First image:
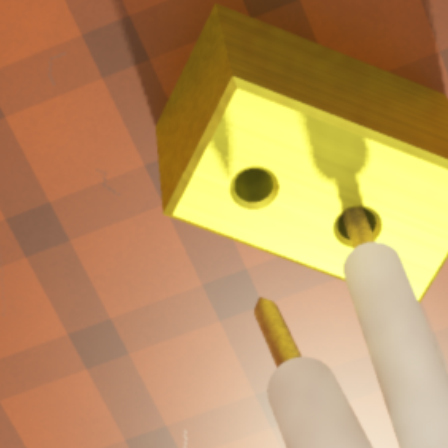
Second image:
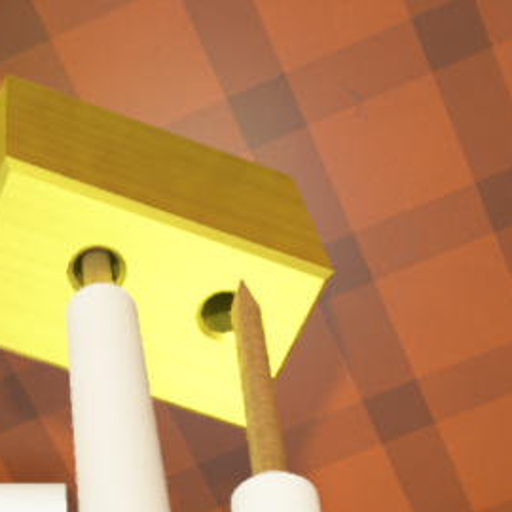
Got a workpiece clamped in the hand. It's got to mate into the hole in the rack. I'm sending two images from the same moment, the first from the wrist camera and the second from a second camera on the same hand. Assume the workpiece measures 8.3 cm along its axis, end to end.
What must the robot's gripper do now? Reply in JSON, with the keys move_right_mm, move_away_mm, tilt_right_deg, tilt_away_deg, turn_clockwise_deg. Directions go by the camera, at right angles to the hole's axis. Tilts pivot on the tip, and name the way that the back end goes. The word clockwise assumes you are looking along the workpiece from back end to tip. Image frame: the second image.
{"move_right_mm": -2.9, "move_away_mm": 10.6, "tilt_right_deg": 6, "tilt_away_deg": -14, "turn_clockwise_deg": 0}

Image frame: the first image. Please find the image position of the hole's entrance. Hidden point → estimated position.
[254, 188]

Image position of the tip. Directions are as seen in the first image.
[260, 298]

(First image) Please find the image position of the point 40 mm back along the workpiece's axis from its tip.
[318, 426]

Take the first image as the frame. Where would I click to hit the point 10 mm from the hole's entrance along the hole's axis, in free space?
[262, 224]

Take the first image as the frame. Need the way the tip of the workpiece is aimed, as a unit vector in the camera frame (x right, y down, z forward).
[-0.03, -0.13, 0.99]

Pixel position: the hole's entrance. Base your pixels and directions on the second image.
[225, 315]

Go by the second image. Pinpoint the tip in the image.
[241, 280]

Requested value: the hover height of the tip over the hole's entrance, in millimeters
12 mm

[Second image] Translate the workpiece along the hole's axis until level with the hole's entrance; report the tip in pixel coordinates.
[227, 234]

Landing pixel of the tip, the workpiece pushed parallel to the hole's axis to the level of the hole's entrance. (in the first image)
[251, 253]

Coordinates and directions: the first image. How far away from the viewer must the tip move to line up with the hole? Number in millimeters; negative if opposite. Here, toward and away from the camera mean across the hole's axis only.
-11

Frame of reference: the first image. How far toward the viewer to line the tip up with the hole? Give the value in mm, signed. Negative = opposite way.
11

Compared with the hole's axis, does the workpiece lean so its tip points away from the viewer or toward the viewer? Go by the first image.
away

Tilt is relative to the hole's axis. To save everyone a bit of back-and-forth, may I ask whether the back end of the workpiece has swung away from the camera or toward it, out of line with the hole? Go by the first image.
Toward
